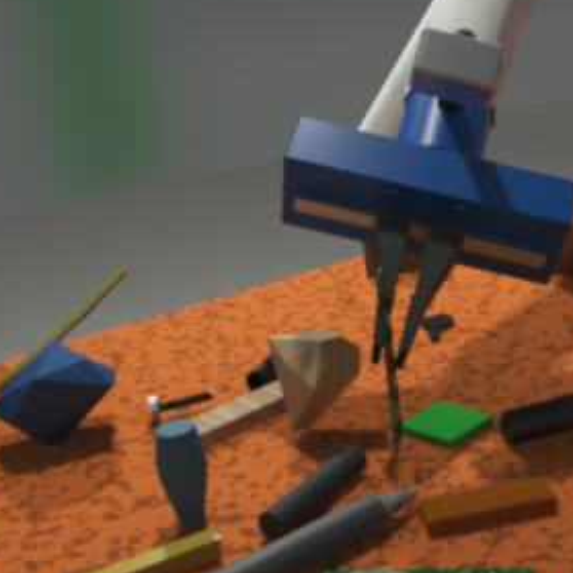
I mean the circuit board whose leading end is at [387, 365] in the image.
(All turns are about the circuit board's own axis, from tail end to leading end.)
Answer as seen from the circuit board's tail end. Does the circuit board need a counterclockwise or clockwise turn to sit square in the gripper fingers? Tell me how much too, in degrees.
18.7° counterclockwise
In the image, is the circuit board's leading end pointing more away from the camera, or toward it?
Toward
